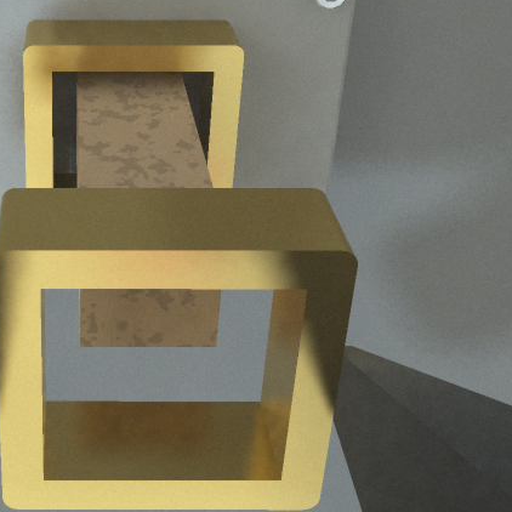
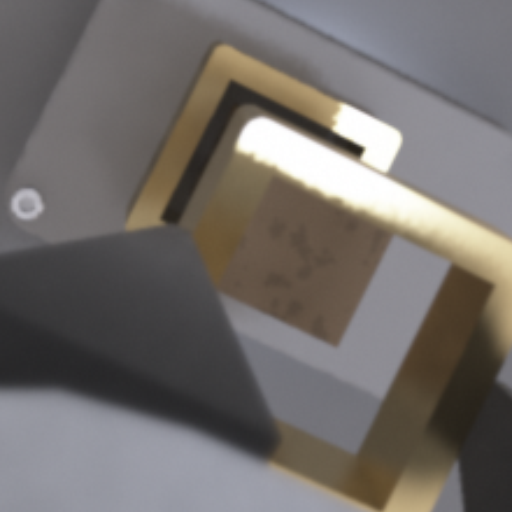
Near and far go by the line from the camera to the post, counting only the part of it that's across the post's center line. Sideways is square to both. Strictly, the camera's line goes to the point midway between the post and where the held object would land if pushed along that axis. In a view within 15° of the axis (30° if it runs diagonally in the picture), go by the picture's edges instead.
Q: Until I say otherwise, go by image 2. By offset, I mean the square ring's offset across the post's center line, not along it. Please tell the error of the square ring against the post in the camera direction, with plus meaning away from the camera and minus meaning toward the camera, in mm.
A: +2.3 mm
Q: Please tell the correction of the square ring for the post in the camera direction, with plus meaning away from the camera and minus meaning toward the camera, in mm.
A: -2.3 mm
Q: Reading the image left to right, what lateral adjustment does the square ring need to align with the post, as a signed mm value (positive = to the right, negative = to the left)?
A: +3.2 mm
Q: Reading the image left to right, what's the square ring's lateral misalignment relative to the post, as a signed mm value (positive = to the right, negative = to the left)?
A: -3.2 mm
